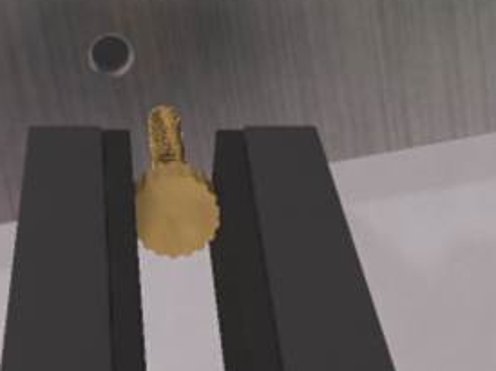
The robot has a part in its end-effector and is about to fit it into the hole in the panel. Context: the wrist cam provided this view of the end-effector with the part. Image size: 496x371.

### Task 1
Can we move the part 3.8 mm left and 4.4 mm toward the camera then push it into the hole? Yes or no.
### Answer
No. Tilt the part's back end 2° right, pivoting on its leading end. Then make that move, and slide it straight in.
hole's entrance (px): (110, 55)
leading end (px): (163, 120)
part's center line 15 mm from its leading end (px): (170, 180)
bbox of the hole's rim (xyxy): [92, 37, 129, 73]
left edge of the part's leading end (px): (147, 122)
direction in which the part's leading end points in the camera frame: [0.04, -0.33, 0.94]
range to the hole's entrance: 14.7 cm
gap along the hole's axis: 8.7 mm
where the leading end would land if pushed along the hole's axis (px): (157, 90)
